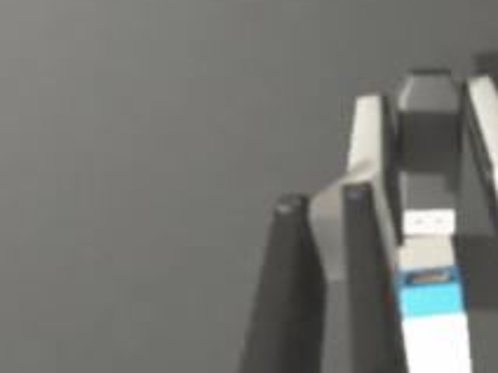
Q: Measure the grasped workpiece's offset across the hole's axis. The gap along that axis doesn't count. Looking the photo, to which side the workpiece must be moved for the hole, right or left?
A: Left
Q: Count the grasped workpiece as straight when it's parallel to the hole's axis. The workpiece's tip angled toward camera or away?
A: toward
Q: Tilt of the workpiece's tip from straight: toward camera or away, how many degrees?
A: Toward, 3.2°
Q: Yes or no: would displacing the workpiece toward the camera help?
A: No
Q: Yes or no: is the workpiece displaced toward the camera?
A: Yes
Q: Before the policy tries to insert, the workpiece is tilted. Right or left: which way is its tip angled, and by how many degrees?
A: Left, 5.8 degrees
